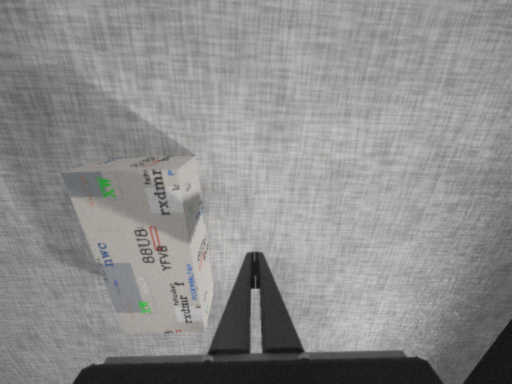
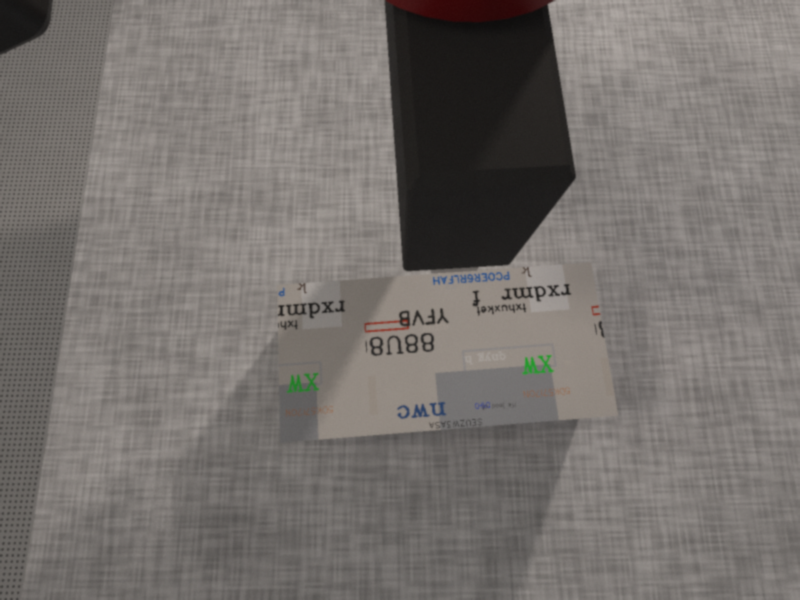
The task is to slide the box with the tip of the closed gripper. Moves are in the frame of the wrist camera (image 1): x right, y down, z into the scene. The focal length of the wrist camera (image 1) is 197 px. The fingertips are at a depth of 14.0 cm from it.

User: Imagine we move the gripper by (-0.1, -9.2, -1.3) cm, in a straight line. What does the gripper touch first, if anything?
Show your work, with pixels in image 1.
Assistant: Path of the gripper's tip: (254, 255) to (252, 119)
Height above the table: 3.1 cm to 0.9 cm
Nothing is in the way.
Answer: Nothing

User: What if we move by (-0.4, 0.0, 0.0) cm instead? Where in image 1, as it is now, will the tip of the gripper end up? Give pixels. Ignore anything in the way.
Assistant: (249, 255)

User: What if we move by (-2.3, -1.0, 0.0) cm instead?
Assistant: (223, 241)

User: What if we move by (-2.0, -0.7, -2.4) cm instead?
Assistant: (221, 256)

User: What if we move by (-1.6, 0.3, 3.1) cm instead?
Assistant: (236, 247)

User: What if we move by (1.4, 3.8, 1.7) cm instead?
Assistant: (272, 295)
